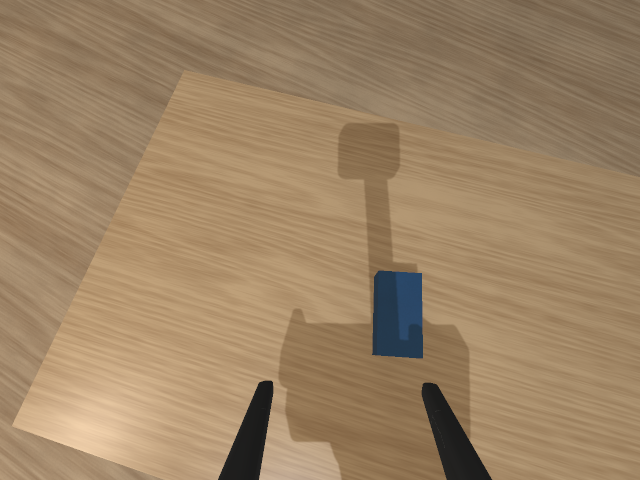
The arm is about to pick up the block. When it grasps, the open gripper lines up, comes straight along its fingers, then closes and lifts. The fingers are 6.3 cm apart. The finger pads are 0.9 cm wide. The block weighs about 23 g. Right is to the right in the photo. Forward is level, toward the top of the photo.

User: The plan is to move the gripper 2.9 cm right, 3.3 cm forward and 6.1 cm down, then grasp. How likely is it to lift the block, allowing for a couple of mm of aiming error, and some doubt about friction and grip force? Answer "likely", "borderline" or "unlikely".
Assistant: likely

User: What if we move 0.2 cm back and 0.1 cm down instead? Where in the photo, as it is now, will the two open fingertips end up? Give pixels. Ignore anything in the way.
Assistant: (274, 390) and (422, 392)

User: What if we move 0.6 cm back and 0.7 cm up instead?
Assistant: (271, 405) and (428, 407)

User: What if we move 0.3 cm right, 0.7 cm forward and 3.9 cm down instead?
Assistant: (289, 364) and (407, 366)

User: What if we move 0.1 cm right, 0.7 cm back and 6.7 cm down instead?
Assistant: (289, 388) and (394, 390)
